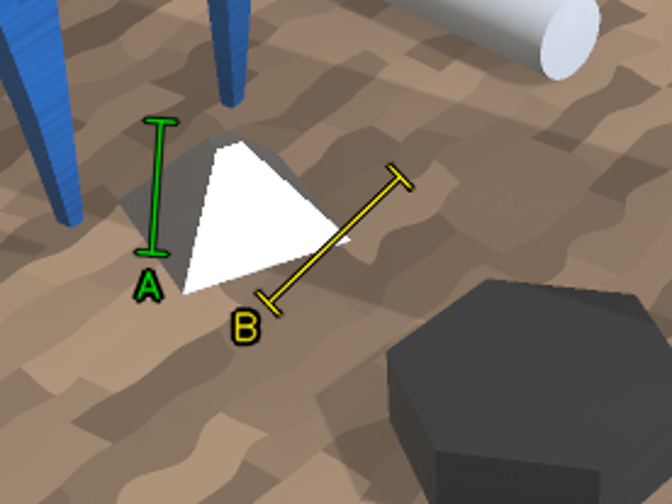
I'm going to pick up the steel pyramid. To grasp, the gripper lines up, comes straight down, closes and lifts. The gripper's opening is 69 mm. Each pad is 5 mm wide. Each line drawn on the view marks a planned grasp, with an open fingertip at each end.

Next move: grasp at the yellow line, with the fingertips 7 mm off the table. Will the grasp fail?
Yes.
